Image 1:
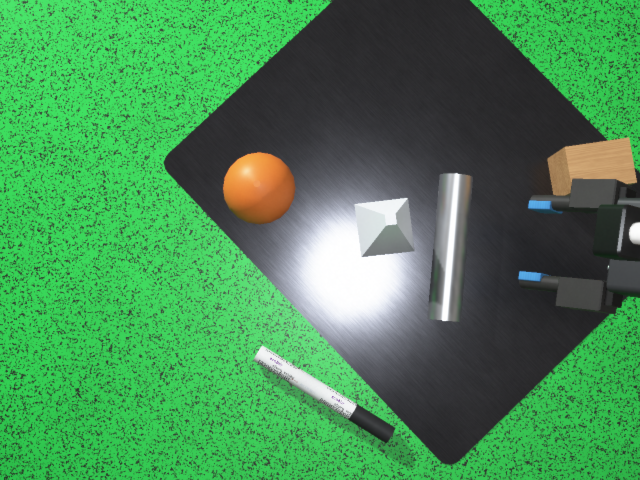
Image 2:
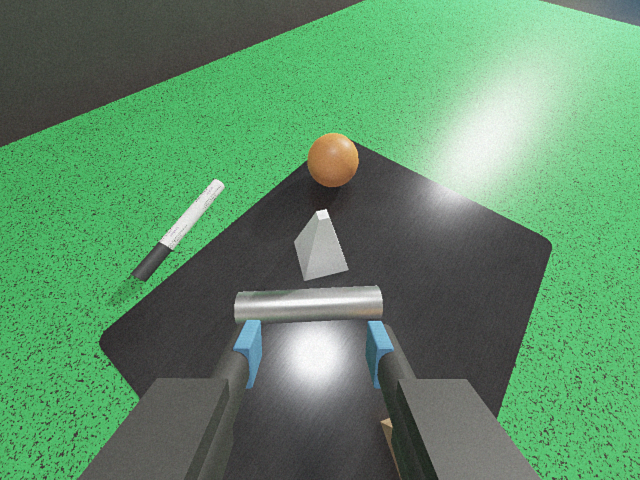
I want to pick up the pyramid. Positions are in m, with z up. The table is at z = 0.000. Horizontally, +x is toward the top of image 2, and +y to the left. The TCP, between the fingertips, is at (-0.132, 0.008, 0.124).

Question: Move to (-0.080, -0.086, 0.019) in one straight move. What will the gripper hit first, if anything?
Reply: The steel rod
